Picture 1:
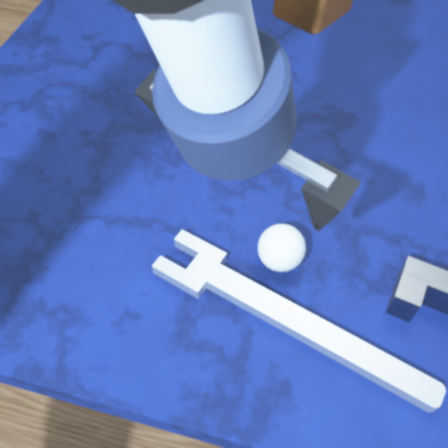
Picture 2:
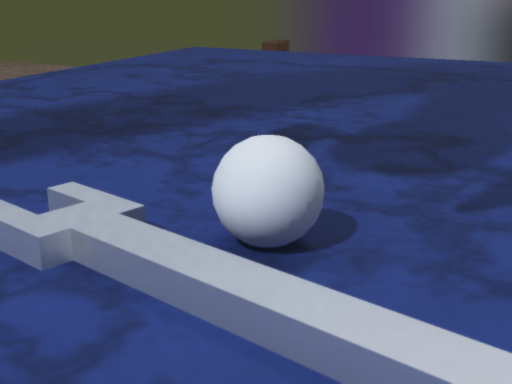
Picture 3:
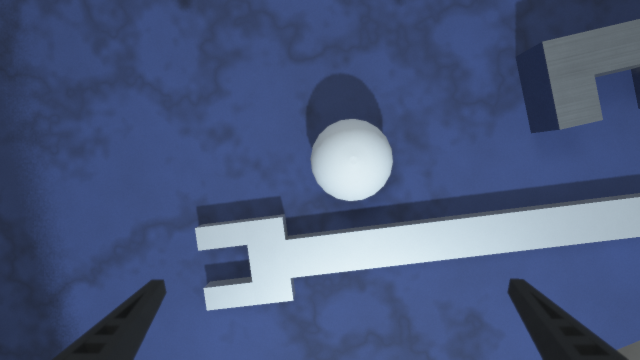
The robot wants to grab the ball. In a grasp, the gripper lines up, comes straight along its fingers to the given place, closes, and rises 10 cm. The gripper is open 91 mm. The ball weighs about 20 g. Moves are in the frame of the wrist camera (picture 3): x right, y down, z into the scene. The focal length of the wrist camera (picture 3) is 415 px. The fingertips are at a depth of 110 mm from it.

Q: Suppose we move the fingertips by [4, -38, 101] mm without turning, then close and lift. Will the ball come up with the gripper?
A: Yes

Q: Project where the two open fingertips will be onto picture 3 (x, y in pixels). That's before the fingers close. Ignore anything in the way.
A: [246, 161] and [426, 159]

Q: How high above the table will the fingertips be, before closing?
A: 15 mm

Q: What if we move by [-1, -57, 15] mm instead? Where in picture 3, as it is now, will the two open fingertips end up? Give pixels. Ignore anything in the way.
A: [181, 86] and [482, 81]

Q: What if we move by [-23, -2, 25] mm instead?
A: [123, 259] and [402, 258]
